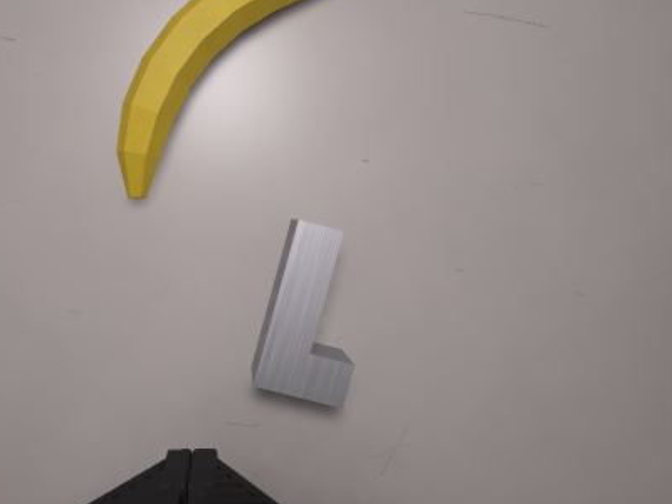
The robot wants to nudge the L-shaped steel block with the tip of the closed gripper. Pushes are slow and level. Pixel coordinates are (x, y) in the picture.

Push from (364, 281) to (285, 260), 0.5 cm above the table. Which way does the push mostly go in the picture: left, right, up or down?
left

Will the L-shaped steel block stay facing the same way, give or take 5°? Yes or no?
No
